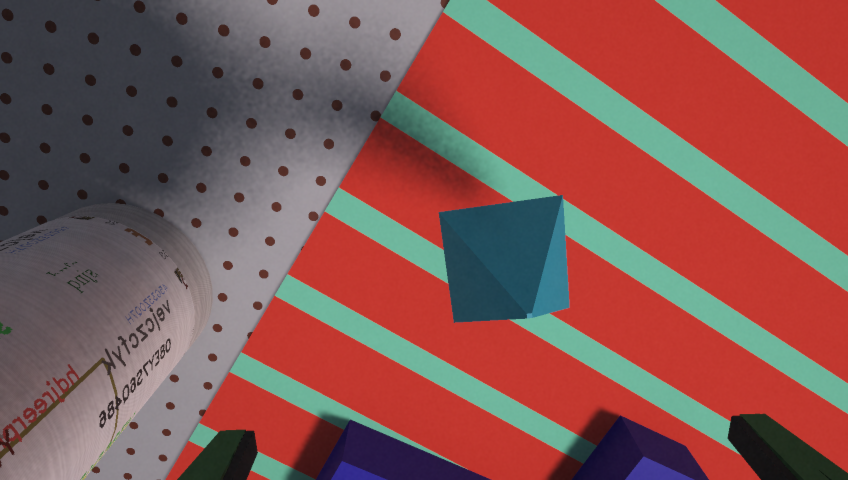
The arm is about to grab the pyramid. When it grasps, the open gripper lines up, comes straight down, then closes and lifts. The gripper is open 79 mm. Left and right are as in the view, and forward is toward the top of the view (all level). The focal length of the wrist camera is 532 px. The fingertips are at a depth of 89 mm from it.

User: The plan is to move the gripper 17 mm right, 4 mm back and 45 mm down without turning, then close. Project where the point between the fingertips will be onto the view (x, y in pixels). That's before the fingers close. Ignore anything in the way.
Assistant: [535, 329]

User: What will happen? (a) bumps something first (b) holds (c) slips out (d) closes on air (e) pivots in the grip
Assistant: d

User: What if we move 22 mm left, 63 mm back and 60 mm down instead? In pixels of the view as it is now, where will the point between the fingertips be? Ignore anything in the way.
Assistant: [389, 474]

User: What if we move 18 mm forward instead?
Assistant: [496, 340]

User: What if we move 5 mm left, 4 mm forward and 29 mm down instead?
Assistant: [453, 328]
